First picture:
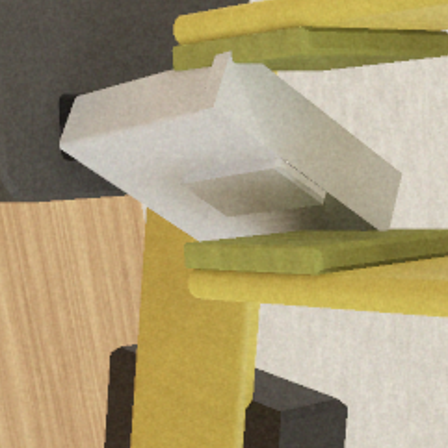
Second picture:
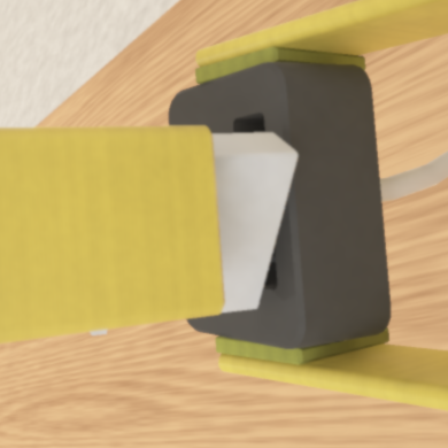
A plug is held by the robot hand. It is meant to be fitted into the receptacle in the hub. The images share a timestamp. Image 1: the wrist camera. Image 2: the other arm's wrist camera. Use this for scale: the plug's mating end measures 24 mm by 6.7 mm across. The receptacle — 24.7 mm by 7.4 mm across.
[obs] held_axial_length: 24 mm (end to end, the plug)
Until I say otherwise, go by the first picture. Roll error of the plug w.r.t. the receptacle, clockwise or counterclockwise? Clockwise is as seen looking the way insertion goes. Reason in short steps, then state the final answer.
Across its leading end, its midline runs from (135, 200) to (152, 148)
Matched to the receptacle, that would run from (147, 203) to (140, 144)
So it's rolled about 32° clockwise
Final answer: clockwise
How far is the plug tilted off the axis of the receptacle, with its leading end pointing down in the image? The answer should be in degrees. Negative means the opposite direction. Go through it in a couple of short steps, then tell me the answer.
Leading end at (144, 174)
20 mm back along its center line: (279, 148)
If it were straight, that would be at (281, 168)
The difference has a component of 20.1 px up in the image
At about 10.15 px/mm, that's 20.1 / 10.15 = 2.0 mm
Its rear end leans asin(2.0 / 20) = 6° that way, so its leading end points down in the image
Final answer: 6
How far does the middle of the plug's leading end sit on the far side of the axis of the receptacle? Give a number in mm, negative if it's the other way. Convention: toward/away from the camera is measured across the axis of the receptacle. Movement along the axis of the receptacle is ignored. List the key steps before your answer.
The first picture: leading end at (144, 174), receptacle at (144, 124)
The second picture: leading end at (265, 222), receptacle at (254, 201)
Let g be the gap along the axis, d the offset away from the first picture's camera, and s the offset downward in the first picture
s ≈ 5.6 mm
In the first picture it looks -0.6 mm out along the axis: 0.67 g + 0.74 d - 0.02 s = -0.6
In the second picture it looks 2.9 mm across the axis (down is positive): -1.0 d - 0.02 s = 2.9
Solving: g = 2.6 mm, d = -3.0 mm
Final answer: -3.0
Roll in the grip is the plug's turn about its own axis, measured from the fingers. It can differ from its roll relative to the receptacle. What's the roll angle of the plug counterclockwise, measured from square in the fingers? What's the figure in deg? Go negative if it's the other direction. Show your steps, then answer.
Across its leading end, its midline runs from (135, 200) to (152, 148)
Square in the fingers, that would run from (147, 203) to (140, 144)
So it's rolled about 32° clockwise
Final answer: -32
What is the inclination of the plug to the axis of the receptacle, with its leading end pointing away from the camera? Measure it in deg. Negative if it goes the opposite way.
0
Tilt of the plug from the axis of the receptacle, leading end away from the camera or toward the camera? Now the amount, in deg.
0°
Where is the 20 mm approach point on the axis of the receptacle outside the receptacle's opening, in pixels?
(277, 113)
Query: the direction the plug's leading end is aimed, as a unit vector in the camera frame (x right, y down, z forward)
[-0.57, 0.15, 0.81]
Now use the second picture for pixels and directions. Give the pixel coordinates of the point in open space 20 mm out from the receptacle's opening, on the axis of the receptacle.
(130, 209)
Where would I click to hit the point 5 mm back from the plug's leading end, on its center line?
(232, 225)
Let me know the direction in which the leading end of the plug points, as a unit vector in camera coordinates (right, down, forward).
[0.94, -0.04, 0.33]
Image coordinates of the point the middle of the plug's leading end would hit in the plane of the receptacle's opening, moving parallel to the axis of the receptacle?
(281, 221)
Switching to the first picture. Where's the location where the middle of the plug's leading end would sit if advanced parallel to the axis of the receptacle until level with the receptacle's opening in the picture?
(127, 174)
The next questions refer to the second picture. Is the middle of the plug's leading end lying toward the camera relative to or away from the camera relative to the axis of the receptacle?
toward
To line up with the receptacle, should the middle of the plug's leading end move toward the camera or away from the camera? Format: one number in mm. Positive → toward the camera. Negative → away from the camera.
-5.6
